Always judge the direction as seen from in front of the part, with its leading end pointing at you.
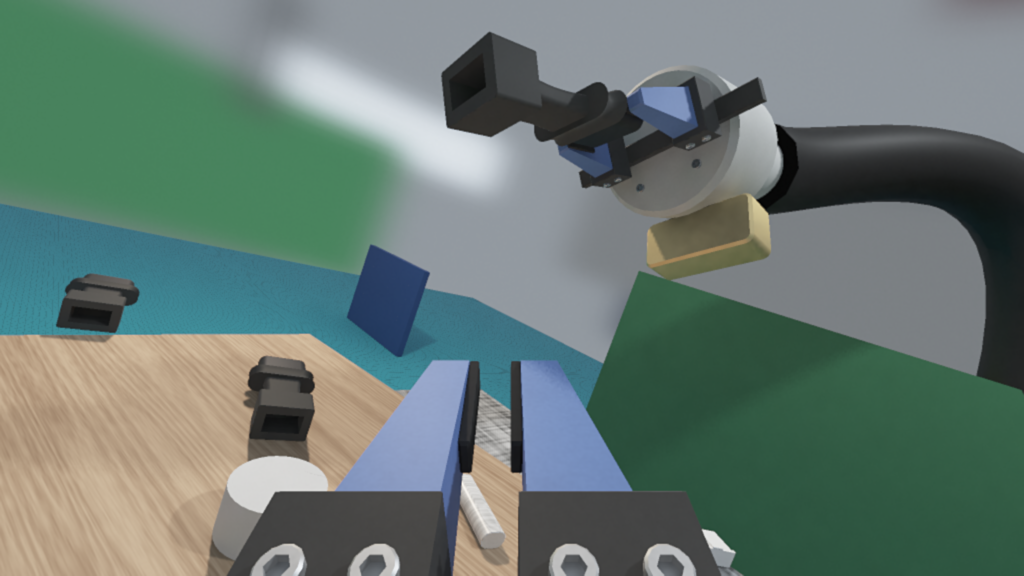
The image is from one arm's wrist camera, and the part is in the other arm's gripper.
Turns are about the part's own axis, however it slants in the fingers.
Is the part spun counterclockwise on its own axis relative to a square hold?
No
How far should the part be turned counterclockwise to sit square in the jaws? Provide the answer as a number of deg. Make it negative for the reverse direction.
+7
